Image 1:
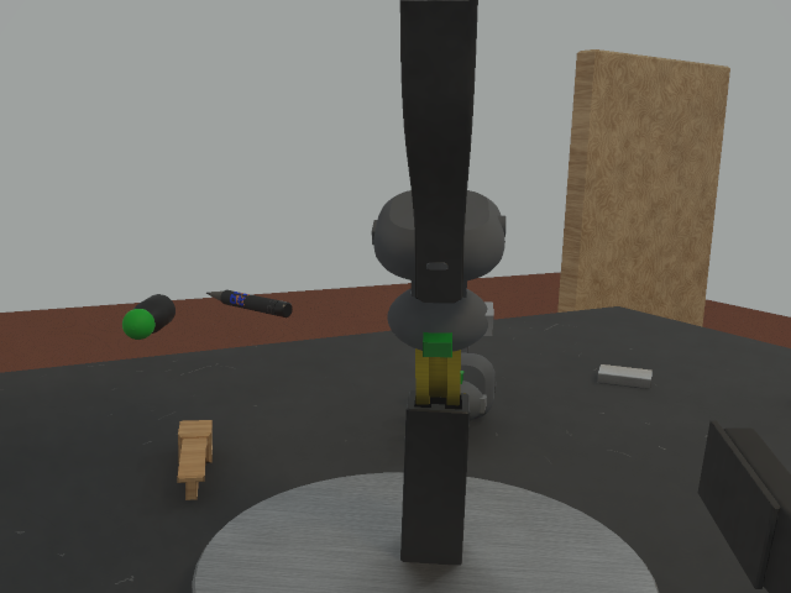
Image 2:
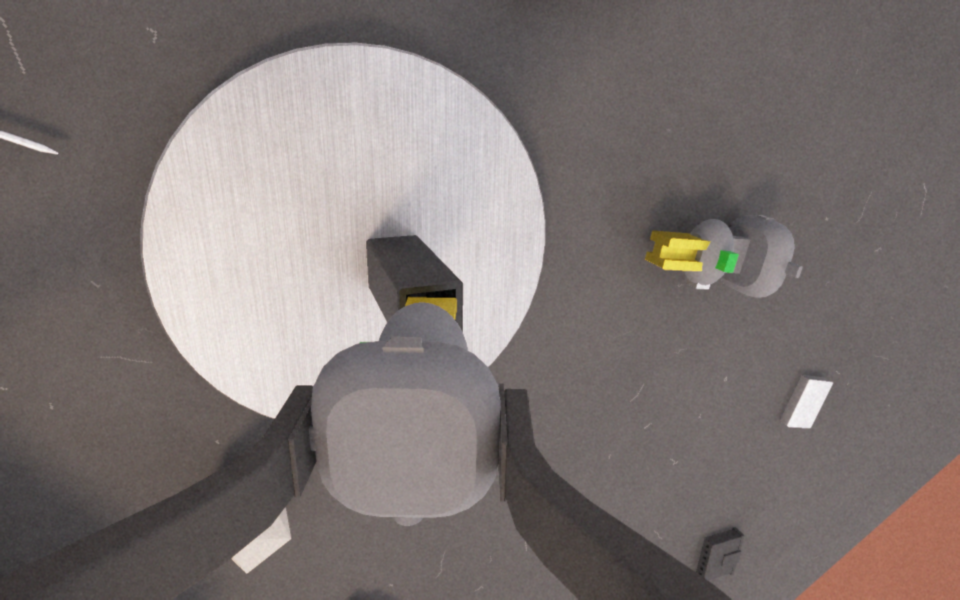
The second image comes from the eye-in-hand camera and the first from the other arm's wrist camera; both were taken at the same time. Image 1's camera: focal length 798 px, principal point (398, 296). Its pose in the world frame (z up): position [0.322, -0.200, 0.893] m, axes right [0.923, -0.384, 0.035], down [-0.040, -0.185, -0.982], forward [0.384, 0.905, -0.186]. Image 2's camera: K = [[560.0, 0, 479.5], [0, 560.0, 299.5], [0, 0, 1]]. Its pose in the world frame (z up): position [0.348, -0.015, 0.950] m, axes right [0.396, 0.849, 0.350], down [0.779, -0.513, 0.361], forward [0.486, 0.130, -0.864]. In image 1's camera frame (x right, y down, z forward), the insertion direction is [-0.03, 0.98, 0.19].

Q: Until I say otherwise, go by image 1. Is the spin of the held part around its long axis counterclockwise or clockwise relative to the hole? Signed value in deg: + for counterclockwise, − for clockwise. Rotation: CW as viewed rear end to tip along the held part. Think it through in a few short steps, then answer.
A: Across its tip, its midline runs from (418, 391) to (458, 392)
Matched to the hole, that would run from (418, 391) to (458, 392)
So it's rolled about 0°
Final answer: 0

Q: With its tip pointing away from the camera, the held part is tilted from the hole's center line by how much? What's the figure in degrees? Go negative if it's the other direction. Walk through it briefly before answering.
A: If it were straight, the held part would be seen about 73° from end-on
It's seen about 52° from end-on
Its rear end leans 73 - 52 = 21° toward the camera, so its tip points away from the camera
Final answer: 21

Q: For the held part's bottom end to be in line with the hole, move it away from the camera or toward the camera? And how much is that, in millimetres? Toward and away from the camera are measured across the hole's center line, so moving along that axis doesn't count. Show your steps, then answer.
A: Image 1: tip at (438, 392), hole at (438, 400)
Image 2: tip at (432, 319), hole at (431, 315)
Let g be the gap along the axis, d the offset away from image 1's camera, and s the offset to the right in image 1
s ≈ -0.2 mm
In image 1 it looks 2.4 mm out along the axis: 0.95 g + 0.31 d = 2.4
In image 2 it looks -0.3 mm across the axis (right is positive): 0.85 d - 0.52 s = -0.3
Solving: g = 2.7 mm, d = -0.5 mm
Final answer: Away, 0.5 mm
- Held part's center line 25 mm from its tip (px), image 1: (438, 316)
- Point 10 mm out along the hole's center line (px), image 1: (440, 366)
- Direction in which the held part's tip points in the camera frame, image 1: [0.02, 0.85, 0.52]
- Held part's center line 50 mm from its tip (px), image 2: (407, 433)
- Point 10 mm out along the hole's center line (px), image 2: (443, 331)
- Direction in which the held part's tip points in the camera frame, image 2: [0.01, -0.35, 0.94]
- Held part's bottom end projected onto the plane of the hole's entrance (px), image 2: (429, 315)
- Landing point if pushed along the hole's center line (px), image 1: (437, 401)
